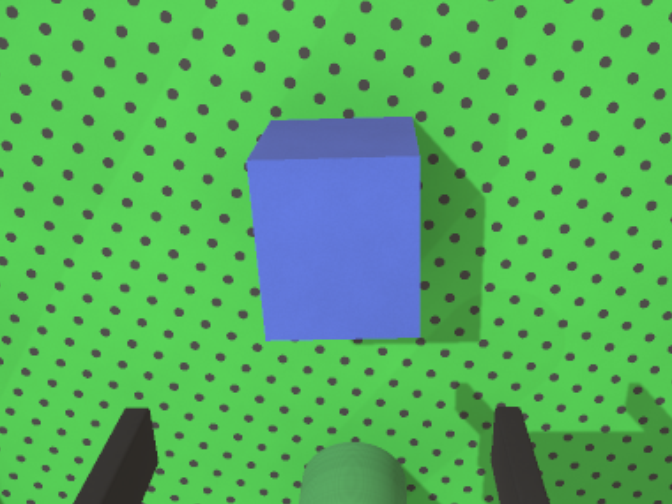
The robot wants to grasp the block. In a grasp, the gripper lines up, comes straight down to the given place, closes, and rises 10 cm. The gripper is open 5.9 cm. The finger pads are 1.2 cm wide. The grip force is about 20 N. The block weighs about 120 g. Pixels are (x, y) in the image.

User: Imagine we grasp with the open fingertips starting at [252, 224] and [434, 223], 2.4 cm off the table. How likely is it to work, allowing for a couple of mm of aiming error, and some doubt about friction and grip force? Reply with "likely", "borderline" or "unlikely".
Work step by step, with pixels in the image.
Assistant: Way in: clear.
The fingers overlap it by 2.4 cm from their tips.
Width at the pads: 4.7 cm
Once gripped, the pads press on it head-on.
Weight: about 120 g
Center of mass: [341, 223], 0.1 cm horizontally from the middle of where it's gripped
The pads can hold that.
Answer: likely
